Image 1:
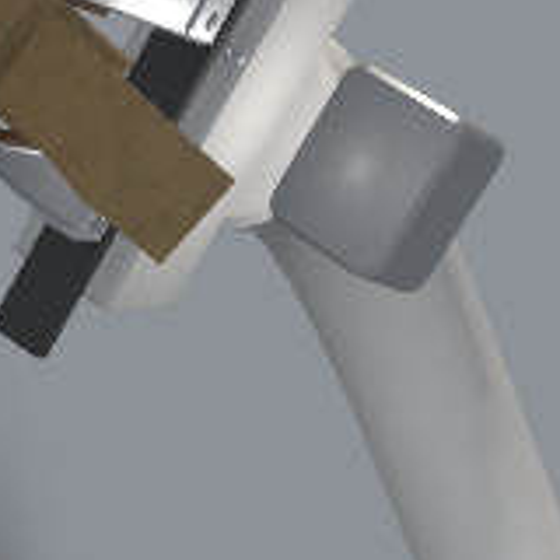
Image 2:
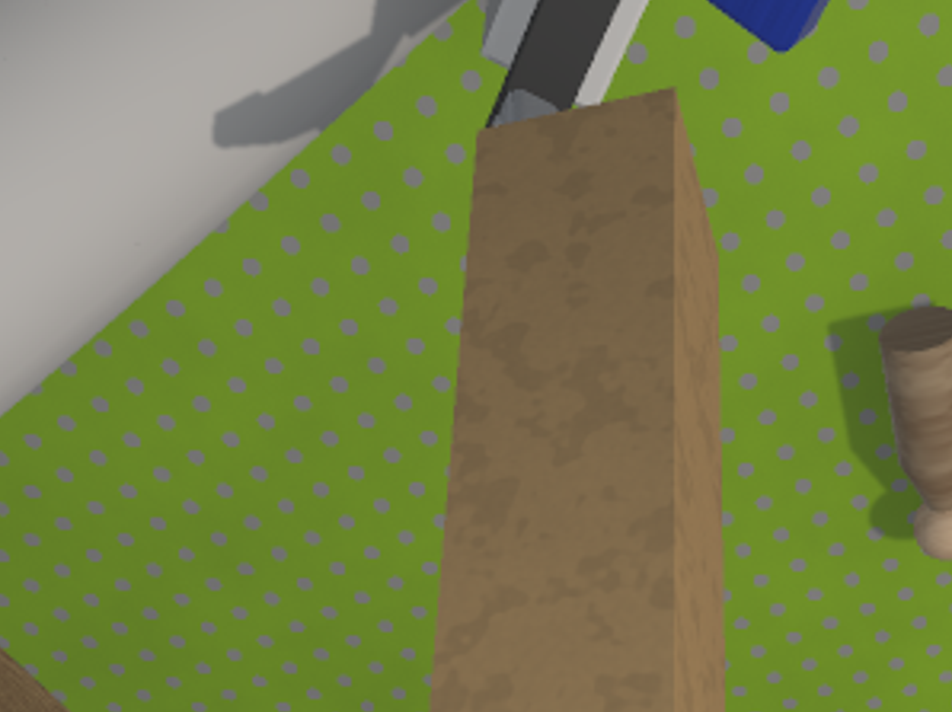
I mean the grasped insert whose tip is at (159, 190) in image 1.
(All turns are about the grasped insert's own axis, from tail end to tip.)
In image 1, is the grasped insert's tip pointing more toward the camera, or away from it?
toward
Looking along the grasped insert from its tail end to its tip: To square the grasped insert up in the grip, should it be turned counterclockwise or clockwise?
clockwise
